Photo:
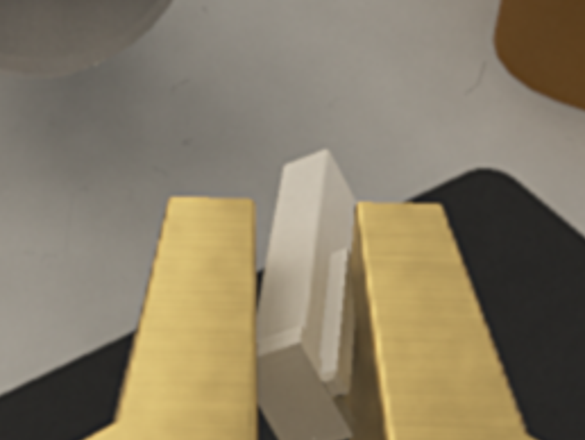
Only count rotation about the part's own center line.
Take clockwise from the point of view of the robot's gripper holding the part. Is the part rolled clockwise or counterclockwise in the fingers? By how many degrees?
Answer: 29° counterclockwise
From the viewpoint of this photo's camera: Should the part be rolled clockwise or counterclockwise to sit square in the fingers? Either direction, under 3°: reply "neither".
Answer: Clockwise
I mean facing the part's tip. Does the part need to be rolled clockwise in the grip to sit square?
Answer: No
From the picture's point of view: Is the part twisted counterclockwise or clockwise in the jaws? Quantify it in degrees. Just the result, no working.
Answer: 29° counterclockwise
